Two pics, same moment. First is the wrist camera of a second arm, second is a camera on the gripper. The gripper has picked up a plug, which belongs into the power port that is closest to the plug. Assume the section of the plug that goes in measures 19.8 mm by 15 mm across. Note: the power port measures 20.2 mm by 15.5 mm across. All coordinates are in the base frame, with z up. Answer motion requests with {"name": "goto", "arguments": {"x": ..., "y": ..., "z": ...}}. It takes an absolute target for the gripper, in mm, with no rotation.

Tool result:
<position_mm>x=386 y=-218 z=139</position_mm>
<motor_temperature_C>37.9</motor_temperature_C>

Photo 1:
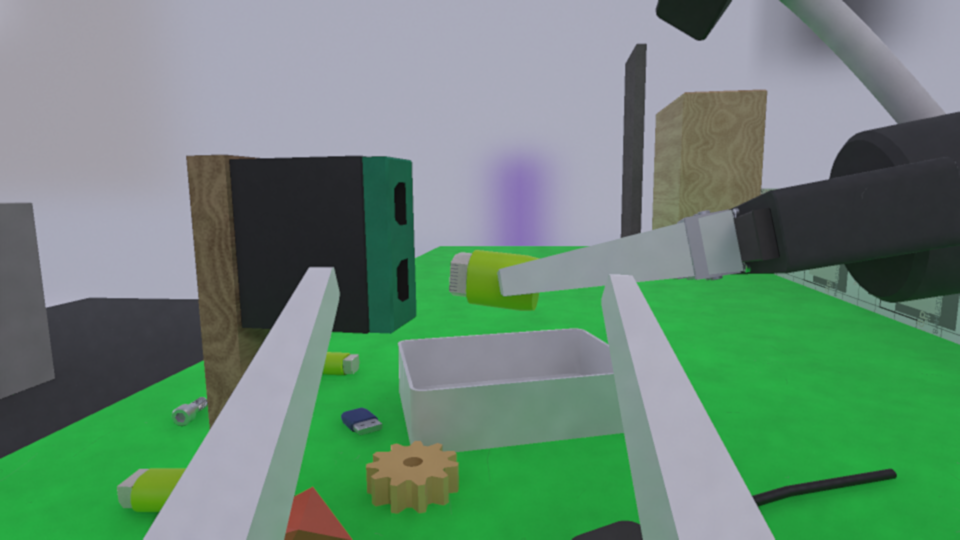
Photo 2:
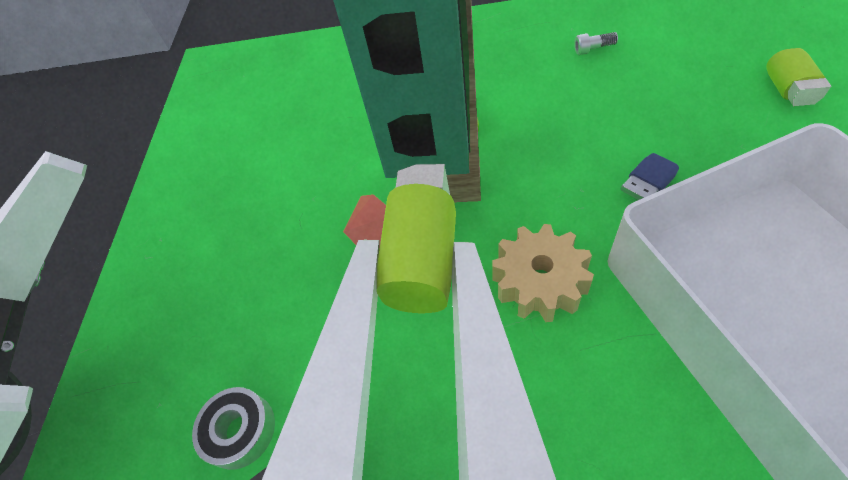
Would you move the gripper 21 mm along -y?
{"name": "goto", "arguments": {"x": 386, "y": -239, "z": 139}}
